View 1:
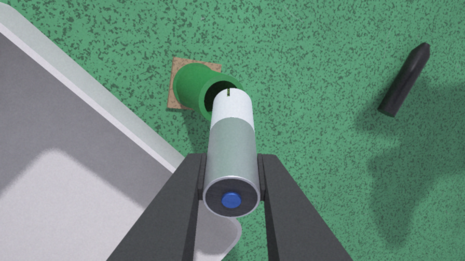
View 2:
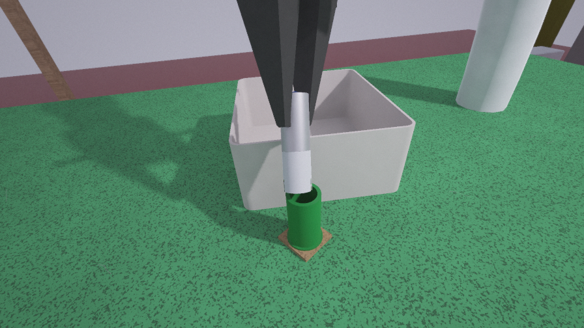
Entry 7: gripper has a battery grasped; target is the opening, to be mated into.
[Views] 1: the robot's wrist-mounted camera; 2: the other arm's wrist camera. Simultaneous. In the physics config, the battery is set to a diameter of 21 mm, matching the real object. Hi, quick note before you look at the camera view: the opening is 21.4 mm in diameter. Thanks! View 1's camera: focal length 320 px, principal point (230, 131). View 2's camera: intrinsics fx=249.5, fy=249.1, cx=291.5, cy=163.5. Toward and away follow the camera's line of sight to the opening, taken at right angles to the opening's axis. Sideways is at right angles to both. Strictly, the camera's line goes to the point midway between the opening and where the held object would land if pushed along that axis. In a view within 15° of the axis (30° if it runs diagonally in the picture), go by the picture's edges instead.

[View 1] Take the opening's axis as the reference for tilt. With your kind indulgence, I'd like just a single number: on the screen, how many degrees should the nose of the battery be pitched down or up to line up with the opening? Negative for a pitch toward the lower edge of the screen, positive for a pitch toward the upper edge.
-25°
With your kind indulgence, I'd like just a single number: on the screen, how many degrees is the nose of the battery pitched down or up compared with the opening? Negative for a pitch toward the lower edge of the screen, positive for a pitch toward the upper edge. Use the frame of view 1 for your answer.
+25°
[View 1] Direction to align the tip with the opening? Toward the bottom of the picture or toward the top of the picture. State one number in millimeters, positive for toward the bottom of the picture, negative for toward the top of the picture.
-0.1
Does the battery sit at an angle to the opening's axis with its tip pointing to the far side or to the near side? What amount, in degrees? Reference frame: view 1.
Far side, 13°
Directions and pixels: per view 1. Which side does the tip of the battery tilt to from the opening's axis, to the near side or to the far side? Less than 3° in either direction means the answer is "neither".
Far side
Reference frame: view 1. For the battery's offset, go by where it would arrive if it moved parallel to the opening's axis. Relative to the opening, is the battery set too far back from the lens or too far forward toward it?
Too far back from the lens, 4.5 mm.
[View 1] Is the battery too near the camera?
No
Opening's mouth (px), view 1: (222, 100)
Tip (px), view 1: (232, 105)
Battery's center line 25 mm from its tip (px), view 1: (232, 130)
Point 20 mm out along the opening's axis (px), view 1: (237, 107)
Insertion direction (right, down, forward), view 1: [-0.39, -0.28, 0.88]
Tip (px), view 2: (297, 190)
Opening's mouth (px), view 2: (303, 193)
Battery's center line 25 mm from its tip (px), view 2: (296, 157)
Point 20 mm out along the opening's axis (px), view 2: (302, 172)
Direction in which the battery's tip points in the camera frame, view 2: [0.05, 0.99, 0.14]
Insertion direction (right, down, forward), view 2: [0.05, 0.81, 0.59]
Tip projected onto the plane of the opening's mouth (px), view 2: (298, 195)
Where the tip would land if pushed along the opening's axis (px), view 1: (228, 103)
